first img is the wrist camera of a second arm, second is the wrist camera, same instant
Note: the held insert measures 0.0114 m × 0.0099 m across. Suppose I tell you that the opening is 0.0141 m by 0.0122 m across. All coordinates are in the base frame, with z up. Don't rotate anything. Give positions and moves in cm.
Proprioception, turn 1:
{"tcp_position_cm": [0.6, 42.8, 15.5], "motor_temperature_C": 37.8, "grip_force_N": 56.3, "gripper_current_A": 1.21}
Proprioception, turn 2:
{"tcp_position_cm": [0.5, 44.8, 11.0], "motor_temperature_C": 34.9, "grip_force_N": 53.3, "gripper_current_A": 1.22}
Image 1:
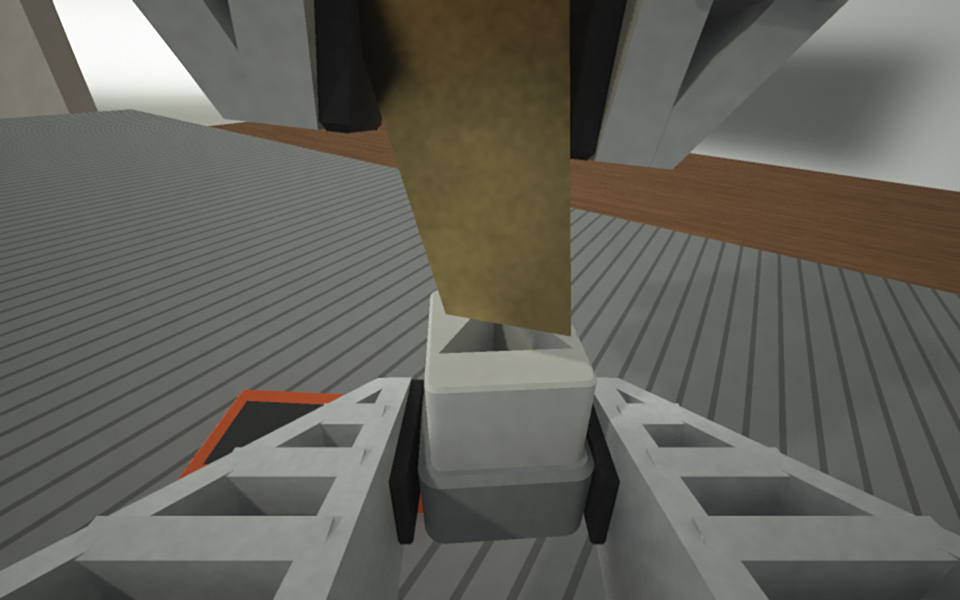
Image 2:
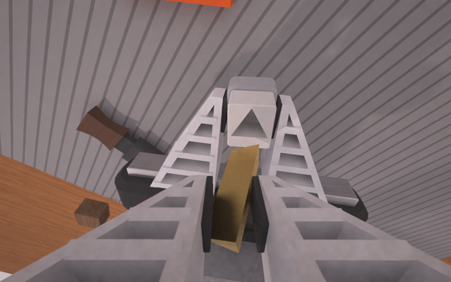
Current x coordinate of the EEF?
0.5

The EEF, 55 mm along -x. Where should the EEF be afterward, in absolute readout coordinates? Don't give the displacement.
[-5.0, 44.8, 11.0]
